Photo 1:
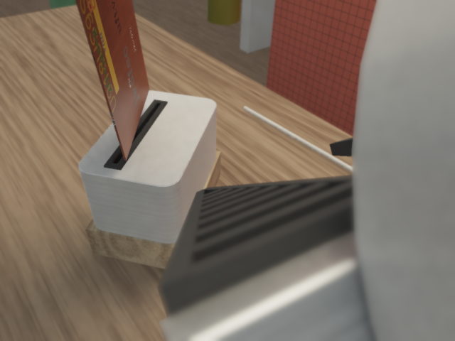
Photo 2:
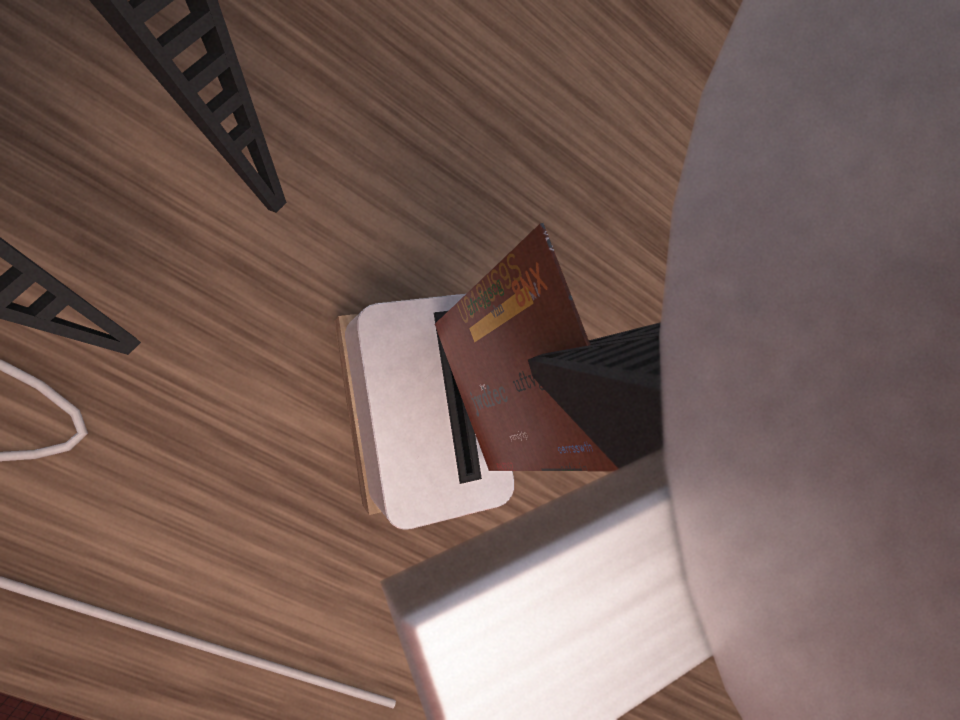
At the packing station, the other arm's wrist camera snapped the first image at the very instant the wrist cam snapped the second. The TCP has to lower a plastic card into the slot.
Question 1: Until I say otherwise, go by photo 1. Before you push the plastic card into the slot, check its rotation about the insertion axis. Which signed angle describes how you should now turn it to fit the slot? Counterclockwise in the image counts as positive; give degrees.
-10°

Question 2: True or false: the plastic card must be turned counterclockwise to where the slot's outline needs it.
False

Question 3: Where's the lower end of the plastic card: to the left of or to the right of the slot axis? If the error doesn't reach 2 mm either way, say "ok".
ok

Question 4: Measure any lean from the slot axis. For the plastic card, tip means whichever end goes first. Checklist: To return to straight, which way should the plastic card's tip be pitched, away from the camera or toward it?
The tip should be pitched 7° toward the camera.

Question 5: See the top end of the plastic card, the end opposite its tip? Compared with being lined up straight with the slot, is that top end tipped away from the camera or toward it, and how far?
Toward the camera, 7 degrees.

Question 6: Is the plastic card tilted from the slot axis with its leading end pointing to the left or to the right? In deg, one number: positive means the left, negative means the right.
-4
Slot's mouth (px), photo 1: (139, 129)
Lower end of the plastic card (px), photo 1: (138, 121)
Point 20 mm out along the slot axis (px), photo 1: (134, 93)
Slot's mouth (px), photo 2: (458, 396)
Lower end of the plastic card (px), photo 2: (462, 396)
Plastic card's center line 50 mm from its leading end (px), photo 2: (519, 373)
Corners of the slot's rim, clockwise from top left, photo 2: (443, 319), (449, 319), (473, 472), (467, 473)
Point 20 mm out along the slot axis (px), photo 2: (477, 397)
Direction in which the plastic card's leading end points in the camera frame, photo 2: [-0.33, 0.18, 0.93]
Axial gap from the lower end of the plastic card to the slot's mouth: 0.0046 m
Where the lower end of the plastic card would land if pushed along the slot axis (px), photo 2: (458, 396)
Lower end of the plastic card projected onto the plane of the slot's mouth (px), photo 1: (139, 129)

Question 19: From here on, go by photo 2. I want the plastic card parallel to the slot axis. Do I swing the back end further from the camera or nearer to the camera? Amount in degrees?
Further, 1°
